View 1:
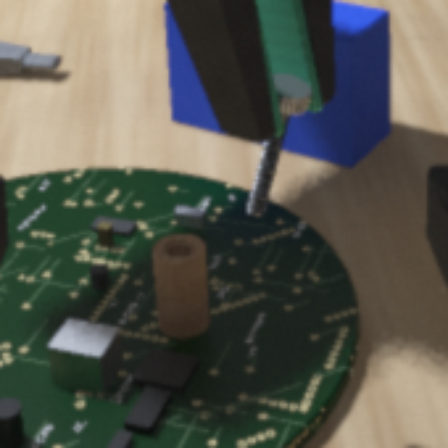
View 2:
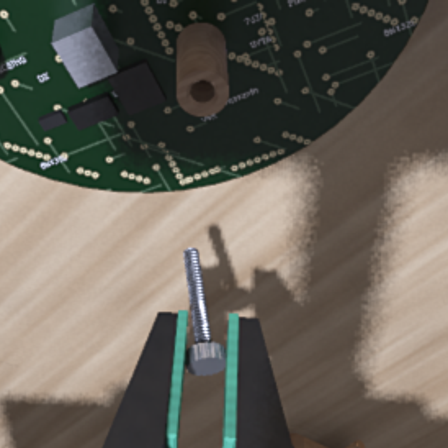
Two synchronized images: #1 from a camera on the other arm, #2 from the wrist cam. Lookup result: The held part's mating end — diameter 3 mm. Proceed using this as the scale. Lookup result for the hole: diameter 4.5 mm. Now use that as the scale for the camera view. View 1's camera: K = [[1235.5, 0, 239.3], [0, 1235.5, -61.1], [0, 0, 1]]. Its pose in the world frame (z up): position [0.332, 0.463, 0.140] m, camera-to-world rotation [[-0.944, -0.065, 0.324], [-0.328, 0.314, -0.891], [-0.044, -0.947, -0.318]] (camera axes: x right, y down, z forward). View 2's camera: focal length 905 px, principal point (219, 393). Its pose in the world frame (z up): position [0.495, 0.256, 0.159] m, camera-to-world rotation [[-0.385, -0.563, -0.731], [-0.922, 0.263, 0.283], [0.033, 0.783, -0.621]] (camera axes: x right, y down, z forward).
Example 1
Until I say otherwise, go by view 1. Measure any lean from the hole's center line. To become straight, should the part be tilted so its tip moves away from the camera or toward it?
It should be tilted so its tip moves toward the camera.

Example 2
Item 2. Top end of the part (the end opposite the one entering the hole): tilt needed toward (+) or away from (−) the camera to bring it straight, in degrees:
-6°

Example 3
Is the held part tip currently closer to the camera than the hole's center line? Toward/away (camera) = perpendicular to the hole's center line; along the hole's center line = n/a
Yes

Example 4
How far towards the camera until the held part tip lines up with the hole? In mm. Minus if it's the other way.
-17.1

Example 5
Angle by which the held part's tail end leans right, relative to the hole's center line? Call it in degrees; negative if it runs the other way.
14

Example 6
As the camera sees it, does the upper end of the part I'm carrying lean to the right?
Yes
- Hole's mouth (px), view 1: (178, 248)
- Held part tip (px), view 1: (256, 210)
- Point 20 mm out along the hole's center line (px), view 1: (172, 147)
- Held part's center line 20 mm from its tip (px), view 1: (284, 105)
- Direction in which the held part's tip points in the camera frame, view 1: [-0.21, 0.89, 0.40]
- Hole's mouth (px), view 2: (202, 93)
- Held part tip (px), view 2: (190, 251)
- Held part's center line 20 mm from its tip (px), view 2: (204, 348)
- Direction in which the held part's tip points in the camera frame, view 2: [-0.13, -0.91, 0.40]
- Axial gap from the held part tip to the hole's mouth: 16.9 mm
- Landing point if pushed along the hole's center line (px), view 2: (189, 191)
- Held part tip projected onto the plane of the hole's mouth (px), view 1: (260, 300)
